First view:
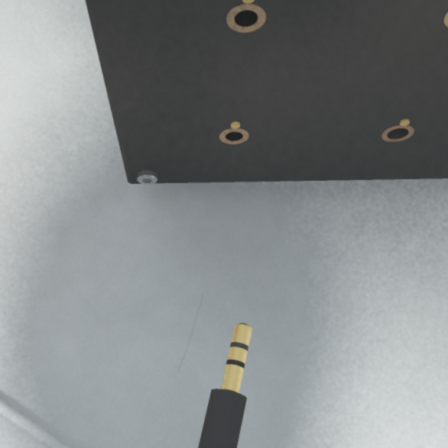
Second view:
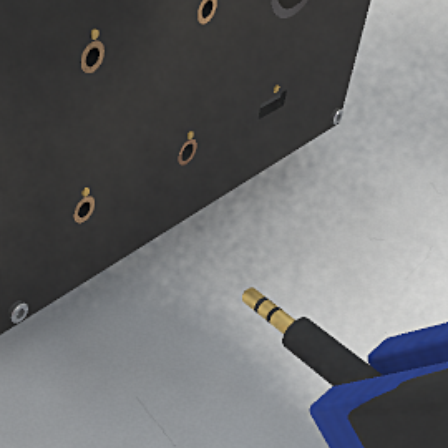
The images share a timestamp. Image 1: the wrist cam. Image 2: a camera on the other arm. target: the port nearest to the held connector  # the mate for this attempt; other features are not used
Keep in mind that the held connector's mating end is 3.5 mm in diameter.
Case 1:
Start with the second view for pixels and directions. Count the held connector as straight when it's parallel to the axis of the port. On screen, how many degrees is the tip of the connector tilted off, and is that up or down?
7°, up
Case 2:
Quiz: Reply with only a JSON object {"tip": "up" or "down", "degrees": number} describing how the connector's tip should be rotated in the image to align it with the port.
{"tip": "down", "degrees": 7}
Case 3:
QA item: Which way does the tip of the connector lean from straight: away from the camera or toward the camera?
The tip leans 13° away from the camera.
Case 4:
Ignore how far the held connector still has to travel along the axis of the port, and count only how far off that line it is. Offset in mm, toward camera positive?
1.9 mm
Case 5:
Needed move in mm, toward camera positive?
-1.9 mm
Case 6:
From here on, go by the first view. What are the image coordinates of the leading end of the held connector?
[243, 325]
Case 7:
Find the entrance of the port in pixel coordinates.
[234, 136]
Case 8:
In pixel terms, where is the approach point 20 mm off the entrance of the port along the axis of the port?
[237, 218]
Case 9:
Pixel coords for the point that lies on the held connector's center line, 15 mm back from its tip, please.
[227, 399]
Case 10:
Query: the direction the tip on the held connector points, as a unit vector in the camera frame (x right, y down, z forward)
[0.23, -0.89, 0.38]
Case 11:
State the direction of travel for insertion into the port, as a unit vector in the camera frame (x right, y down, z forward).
[-0.02, -0.95, 0.32]
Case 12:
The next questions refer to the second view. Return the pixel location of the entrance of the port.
[84, 209]
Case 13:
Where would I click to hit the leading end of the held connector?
[247, 293]
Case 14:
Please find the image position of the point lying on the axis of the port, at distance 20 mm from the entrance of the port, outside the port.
[151, 250]
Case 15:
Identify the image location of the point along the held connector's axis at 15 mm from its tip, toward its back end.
[300, 335]
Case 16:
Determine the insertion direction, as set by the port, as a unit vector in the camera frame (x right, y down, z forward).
[-0.72, -0.47, 0.52]
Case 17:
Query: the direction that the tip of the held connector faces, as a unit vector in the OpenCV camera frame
[-0.52, -0.50, 0.69]
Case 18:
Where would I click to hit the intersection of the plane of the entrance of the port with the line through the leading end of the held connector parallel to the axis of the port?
[85, 198]
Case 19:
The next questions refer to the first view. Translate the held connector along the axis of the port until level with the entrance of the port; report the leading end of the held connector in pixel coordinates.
[235, 129]
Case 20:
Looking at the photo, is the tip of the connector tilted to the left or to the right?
To the right.
